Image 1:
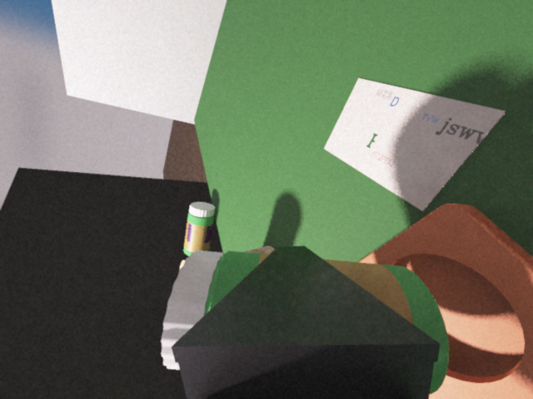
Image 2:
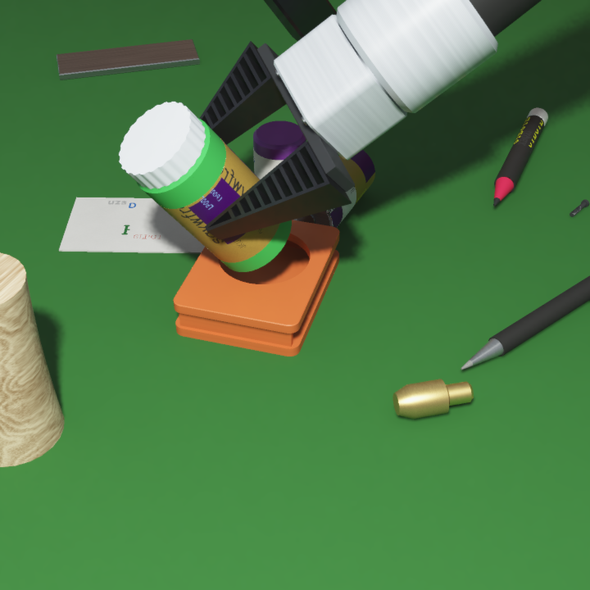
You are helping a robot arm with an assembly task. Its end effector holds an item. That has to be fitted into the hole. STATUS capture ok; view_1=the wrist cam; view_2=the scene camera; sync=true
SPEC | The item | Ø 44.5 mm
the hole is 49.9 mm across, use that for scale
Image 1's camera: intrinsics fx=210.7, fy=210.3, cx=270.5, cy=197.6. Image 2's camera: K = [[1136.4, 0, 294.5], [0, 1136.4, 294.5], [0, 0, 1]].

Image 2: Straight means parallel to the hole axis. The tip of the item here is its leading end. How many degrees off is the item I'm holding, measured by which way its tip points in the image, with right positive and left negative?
31°

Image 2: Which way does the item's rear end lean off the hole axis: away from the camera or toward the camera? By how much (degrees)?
Toward, 15 degrees

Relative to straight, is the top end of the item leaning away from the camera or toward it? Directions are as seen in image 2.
It leans 15 degrees toward the camera.

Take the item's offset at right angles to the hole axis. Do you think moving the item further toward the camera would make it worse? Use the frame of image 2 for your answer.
Yes

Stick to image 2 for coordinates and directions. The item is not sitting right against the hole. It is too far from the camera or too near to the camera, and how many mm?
Too near to the camera, by 4.2 mm.
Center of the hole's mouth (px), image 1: [435, 312]
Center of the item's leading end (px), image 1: [407, 322]
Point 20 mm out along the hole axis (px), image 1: [415, 326]
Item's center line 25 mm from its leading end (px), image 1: [347, 316]
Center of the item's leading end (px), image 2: [257, 237]
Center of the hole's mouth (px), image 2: [264, 255]
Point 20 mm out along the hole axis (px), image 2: [263, 225]
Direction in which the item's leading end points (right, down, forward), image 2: [0.51, 0.48, 0.71]
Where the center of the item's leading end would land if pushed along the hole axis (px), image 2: [258, 260]
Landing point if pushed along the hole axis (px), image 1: [422, 312]
